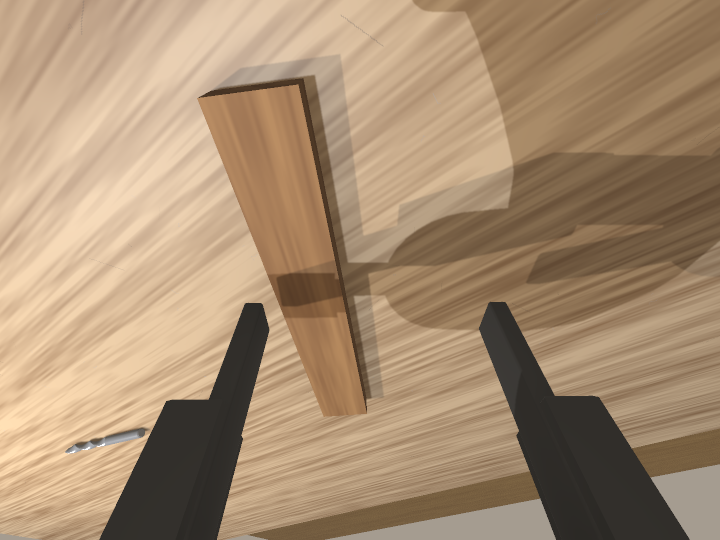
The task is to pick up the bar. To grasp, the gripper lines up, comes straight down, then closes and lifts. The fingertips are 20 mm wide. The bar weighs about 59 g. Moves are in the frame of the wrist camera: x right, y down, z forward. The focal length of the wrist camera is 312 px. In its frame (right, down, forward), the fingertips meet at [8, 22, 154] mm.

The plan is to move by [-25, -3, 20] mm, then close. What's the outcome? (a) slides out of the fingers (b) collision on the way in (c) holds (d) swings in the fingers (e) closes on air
c

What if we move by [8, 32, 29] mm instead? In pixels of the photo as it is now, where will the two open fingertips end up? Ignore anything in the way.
[295, 363] and [476, 362]

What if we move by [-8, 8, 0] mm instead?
[250, 330] and [466, 329]
